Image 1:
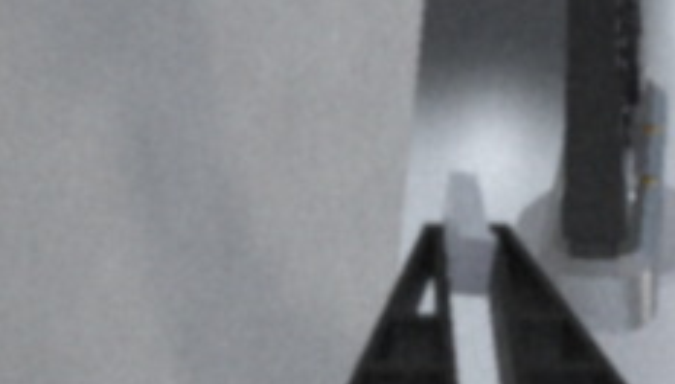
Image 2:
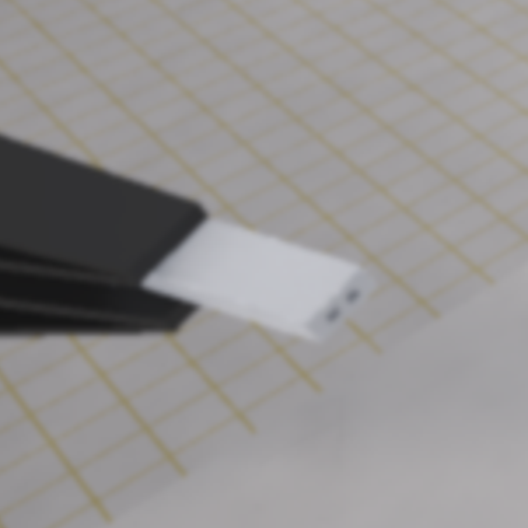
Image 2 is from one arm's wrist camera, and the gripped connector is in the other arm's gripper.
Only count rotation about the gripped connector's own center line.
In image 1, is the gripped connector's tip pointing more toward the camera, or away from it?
away

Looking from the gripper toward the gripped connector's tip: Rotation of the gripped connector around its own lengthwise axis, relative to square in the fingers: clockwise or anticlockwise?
clockwise
